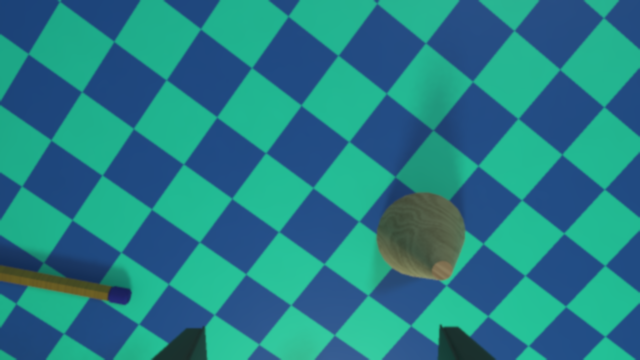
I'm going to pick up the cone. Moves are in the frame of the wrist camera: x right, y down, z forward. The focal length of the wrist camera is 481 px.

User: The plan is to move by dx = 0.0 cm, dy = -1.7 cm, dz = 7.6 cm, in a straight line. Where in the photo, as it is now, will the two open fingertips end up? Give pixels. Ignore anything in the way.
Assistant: [244, 252] and [399, 251]

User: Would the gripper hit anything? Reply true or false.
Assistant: true
